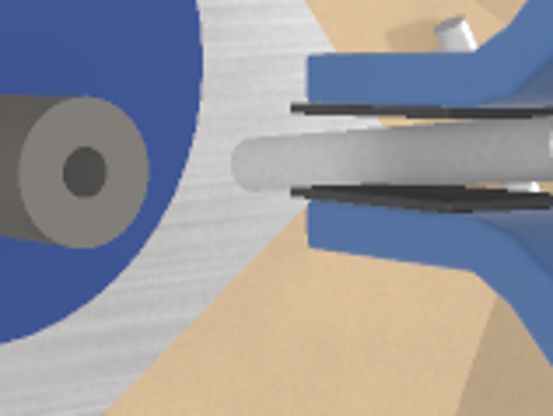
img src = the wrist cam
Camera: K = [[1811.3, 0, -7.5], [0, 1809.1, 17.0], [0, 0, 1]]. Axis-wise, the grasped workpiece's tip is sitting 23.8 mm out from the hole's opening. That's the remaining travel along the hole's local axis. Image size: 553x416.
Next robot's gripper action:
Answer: Swing the grasped workpiece's back end 4 degrees toward the bottom of the picture and 2 degrees to the far side, pivoting on its tip. Move the grasped workpiece 0.18 cm toward the bottom of the picture and 0.07 cm to the near side. Then guide it straight in.
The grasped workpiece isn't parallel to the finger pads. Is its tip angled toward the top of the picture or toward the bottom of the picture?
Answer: Down
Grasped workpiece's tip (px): x=252, y=164
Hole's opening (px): x=85, y=172
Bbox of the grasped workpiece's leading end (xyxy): [230, 137, 275, 191]
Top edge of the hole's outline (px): x=87, y=146
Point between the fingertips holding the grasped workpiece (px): x=355, y=148
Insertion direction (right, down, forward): [-0.47, 0.03, 0.88]
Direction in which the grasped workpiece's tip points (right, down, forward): [-0.44, 0.10, 0.89]
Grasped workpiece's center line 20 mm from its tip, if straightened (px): x=428, y=177
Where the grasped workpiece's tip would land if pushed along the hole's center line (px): x=93, y=152
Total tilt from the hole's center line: 5 degrees
